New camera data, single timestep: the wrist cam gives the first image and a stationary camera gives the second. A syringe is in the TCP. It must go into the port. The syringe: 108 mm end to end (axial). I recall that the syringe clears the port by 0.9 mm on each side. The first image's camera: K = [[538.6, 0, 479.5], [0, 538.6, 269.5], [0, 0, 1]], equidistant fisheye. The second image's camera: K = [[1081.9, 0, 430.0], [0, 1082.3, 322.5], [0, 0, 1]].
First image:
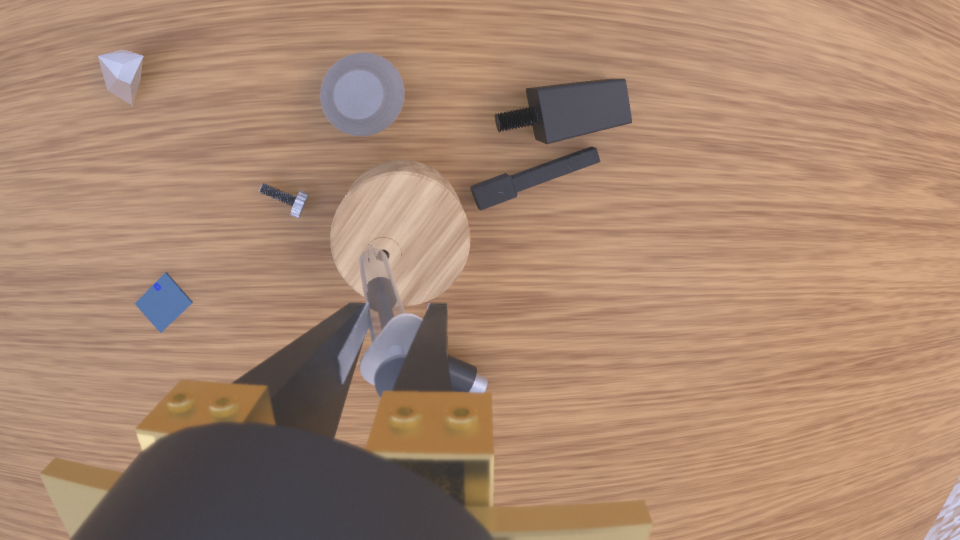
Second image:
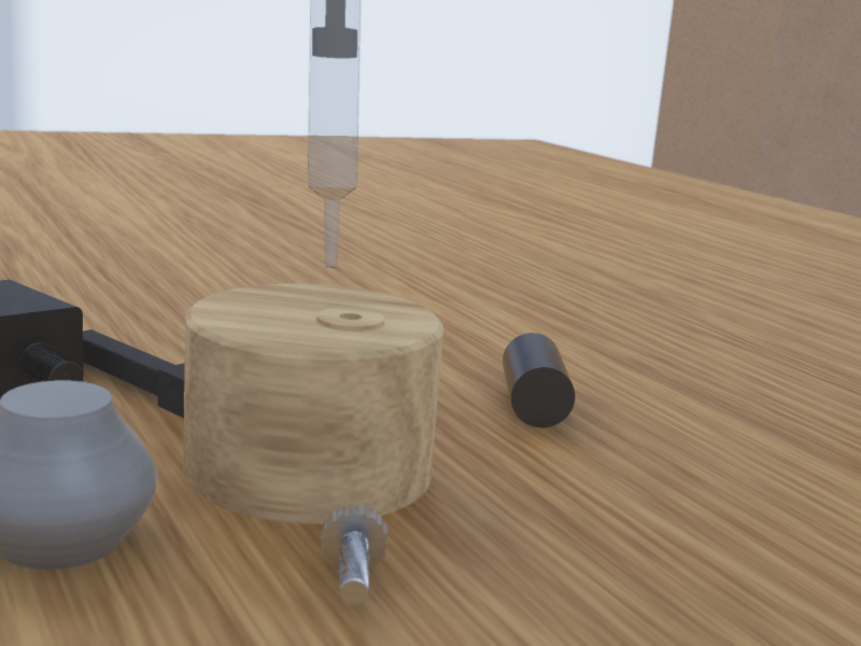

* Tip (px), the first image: [370, 247]
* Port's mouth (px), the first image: [383, 255]
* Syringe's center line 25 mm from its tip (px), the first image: [374, 267]
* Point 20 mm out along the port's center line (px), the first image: [381, 269]
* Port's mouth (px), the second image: [350, 316]
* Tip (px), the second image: [330, 267]
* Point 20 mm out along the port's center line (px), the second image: [355, 237]
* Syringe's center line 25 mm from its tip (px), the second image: [332, 160]
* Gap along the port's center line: 14 mm
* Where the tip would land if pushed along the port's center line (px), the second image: [327, 324]
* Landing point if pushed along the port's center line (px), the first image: [372, 238]

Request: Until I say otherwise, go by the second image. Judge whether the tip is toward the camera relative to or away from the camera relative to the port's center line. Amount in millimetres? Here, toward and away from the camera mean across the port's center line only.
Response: 8 mm toward

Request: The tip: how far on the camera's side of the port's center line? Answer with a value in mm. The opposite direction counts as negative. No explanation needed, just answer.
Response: 8

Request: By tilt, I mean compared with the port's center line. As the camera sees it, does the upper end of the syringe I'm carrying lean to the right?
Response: No

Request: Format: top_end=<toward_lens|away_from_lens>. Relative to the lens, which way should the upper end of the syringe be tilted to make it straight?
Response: top_end=toward_lens

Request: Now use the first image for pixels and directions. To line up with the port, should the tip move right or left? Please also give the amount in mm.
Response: 6 mm right
